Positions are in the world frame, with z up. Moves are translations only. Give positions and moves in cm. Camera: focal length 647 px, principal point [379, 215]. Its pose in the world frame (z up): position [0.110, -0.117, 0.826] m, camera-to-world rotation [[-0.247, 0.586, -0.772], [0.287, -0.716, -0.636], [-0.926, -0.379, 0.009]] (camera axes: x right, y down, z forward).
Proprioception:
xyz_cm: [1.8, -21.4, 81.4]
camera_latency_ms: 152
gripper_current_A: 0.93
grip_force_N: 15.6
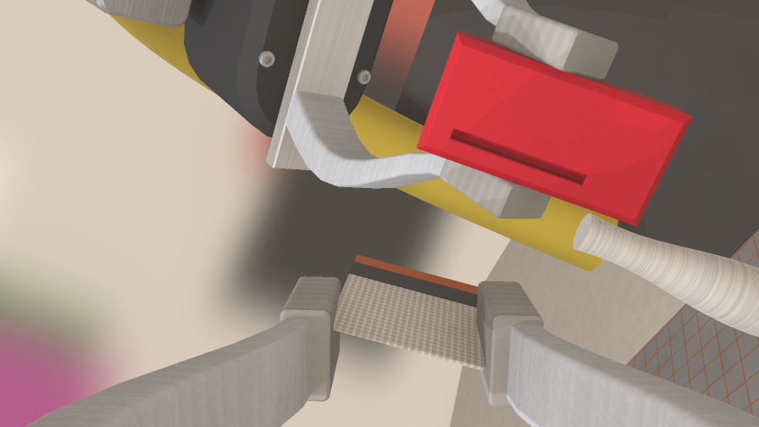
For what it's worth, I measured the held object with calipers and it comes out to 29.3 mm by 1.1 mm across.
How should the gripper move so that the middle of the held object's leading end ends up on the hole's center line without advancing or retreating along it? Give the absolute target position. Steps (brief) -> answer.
Now at [1.8, -21.4, 81.4]
Move by [-1.0, 3.1, -1.0]
x: 1.8 - 1.0 = 0.8
y: -21.4 + 3.1 = -18.3
z: 81.4 - 1.0 = 80.4
Answer: [0.8, -18.3, 80.4]
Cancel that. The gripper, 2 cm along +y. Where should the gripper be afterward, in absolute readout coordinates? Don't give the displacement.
[1.8, -19.4, 81.4]
